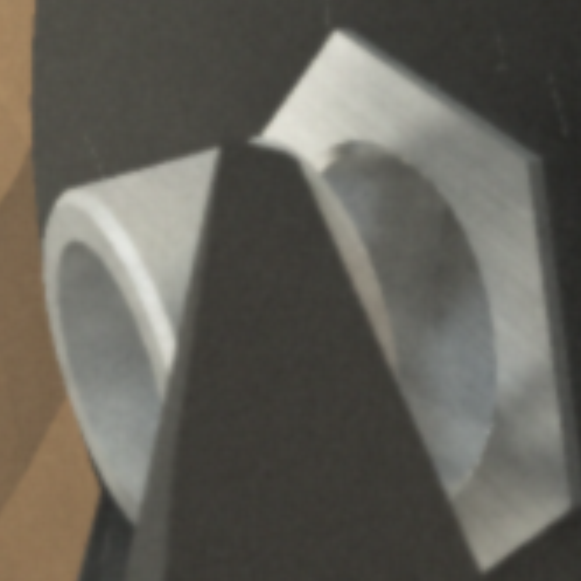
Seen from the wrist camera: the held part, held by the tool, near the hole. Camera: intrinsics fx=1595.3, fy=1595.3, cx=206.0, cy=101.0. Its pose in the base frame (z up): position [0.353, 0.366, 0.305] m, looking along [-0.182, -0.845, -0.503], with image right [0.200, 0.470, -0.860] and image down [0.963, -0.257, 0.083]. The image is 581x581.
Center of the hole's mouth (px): [372, 325]
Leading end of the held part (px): [303, 308]
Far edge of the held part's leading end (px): [238, 318]
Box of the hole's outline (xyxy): [277, 152, 488, 502]
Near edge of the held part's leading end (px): [382, 295]
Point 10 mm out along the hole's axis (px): [297, 340]
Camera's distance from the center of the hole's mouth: 17.9 cm
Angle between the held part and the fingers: 62 deg
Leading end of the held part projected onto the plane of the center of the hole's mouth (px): [382, 293]
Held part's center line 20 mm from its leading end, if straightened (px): [136, 338]
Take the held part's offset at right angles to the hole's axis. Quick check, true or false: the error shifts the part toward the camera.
True
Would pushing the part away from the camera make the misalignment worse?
No
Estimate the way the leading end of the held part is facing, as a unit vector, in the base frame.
[-0.12, 0.16, -0.98]
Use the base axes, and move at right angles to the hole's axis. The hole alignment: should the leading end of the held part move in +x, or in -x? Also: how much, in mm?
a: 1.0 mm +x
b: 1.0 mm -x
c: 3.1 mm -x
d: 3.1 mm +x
d
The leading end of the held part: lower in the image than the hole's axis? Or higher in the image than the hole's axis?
Higher
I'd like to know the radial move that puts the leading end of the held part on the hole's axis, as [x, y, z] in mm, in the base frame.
[3.1, -3.1, 0.0]
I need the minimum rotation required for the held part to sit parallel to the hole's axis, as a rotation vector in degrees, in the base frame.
[-9, -7, 0]
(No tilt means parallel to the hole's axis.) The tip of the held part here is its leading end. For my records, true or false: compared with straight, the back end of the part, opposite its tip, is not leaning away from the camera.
False
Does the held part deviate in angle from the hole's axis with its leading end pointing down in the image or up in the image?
Up
